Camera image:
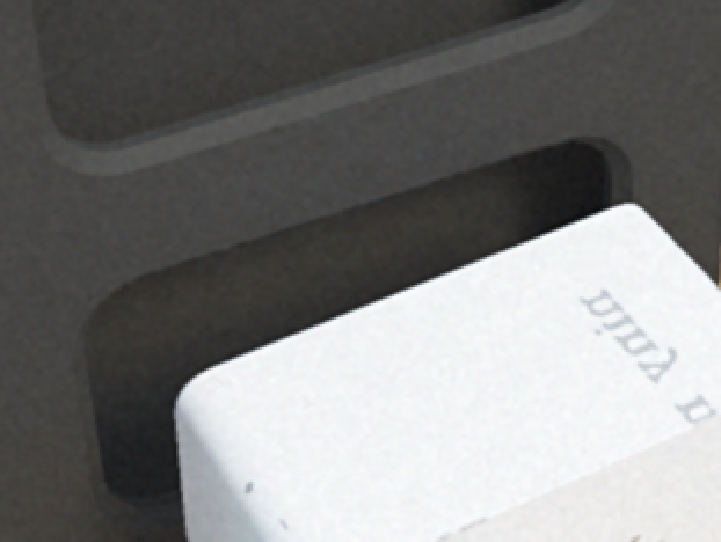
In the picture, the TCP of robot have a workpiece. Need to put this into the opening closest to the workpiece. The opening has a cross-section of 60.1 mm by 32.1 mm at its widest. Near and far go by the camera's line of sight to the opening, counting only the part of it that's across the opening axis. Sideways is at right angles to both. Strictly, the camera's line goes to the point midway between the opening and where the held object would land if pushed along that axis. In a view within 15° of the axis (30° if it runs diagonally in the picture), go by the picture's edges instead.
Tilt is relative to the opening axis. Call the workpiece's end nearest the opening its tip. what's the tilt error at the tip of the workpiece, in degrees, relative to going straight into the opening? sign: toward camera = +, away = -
+5°

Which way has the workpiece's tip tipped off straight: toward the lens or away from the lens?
Toward the lens, by 5°.

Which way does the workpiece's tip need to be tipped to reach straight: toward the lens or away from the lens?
Away from the lens, by 5°.

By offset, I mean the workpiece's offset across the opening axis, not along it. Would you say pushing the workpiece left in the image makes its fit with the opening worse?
No

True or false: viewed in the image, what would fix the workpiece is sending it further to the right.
False

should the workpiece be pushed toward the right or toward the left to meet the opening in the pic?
toward the left

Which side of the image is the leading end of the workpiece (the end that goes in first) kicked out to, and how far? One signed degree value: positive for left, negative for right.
2°

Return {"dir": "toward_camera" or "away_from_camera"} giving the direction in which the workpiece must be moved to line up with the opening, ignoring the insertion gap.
{"dir": "away_from_camera"}
